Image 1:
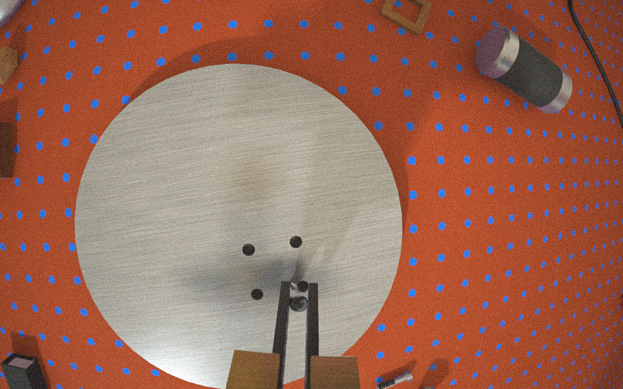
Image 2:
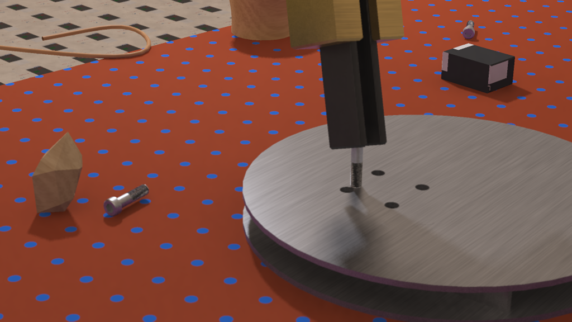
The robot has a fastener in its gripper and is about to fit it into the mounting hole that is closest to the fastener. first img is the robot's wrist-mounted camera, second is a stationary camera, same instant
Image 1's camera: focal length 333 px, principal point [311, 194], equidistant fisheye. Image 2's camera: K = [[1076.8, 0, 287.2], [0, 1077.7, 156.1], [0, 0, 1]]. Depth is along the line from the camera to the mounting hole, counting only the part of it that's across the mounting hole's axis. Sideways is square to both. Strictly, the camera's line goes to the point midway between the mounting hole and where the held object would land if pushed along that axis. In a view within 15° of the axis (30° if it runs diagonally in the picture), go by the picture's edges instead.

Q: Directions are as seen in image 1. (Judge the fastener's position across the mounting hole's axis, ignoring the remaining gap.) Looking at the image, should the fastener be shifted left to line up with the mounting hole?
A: No
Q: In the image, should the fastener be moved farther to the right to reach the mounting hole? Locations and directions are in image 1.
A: Yes
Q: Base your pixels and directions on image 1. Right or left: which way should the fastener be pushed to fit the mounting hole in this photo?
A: It should be pushed to the right.
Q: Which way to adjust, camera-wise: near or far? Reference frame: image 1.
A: Far.
